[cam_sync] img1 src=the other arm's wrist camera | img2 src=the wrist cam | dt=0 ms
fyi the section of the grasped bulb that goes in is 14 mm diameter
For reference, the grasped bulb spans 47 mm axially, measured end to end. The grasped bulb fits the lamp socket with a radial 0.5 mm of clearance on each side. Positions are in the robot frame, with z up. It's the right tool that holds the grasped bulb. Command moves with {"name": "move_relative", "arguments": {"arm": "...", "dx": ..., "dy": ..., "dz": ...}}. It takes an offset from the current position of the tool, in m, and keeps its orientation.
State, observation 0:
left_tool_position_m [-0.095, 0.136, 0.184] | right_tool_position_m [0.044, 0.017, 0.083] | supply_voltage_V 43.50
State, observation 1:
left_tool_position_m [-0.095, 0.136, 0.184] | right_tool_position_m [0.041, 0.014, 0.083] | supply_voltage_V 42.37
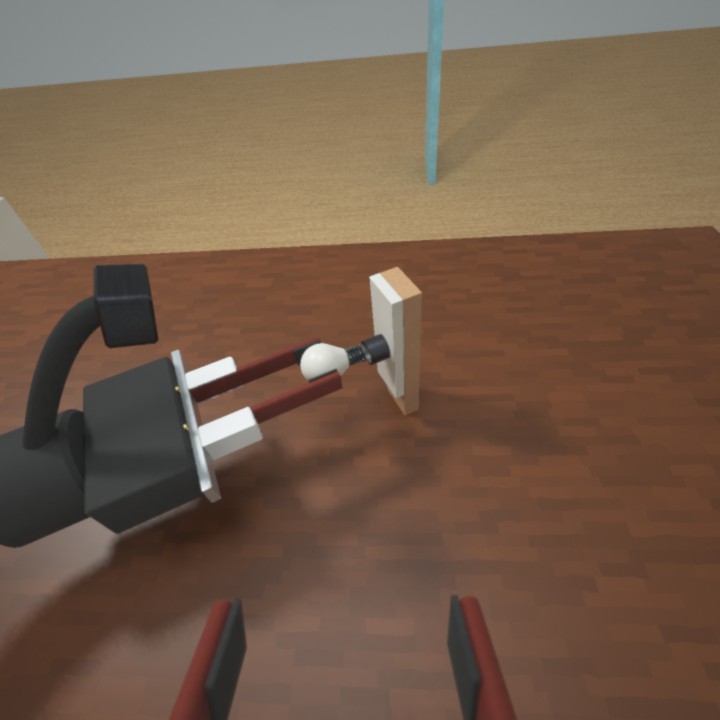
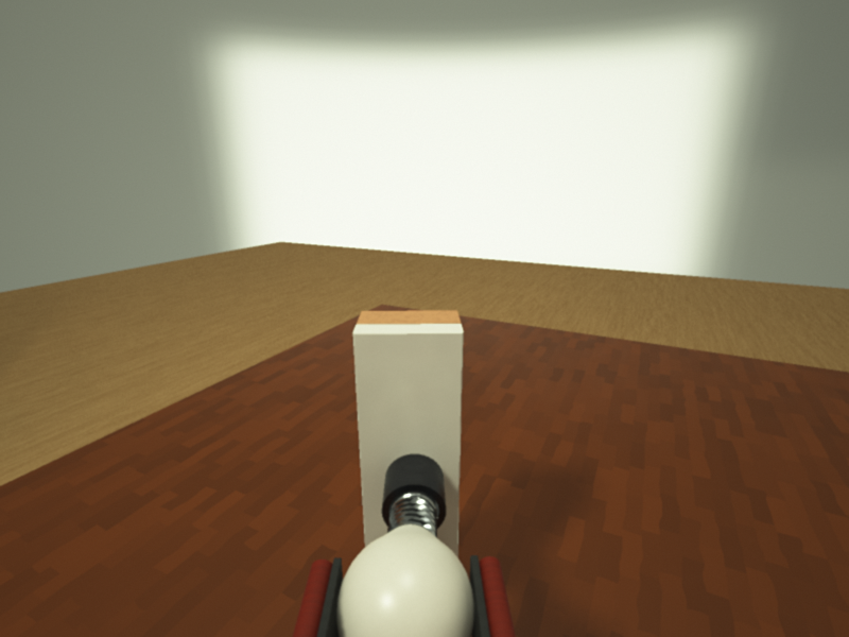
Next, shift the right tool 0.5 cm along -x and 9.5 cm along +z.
{"name": "move_relative", "arguments": {"arm": "right", "dx": -0.005, "dy": 0.000, "dz": 0.095}}
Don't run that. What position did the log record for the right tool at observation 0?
[0.044, 0.017, 0.083]
